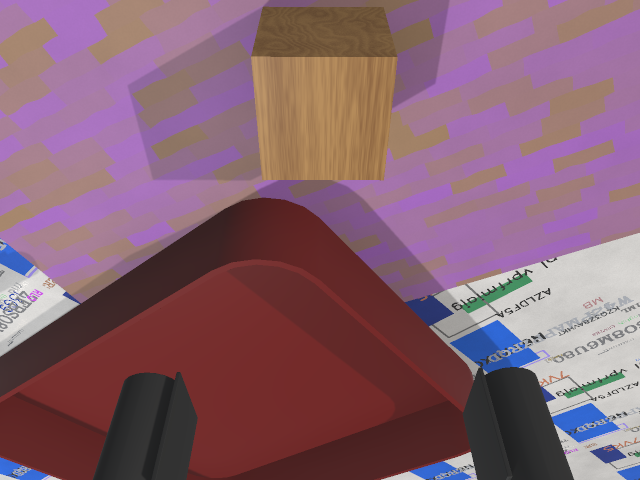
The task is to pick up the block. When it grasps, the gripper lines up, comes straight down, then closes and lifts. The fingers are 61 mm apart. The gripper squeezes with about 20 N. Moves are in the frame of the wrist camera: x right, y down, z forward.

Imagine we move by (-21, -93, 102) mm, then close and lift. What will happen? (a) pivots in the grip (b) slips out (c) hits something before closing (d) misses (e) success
c

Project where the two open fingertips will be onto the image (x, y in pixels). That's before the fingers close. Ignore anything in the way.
(202, 99) and (347, 96)

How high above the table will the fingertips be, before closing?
25 mm
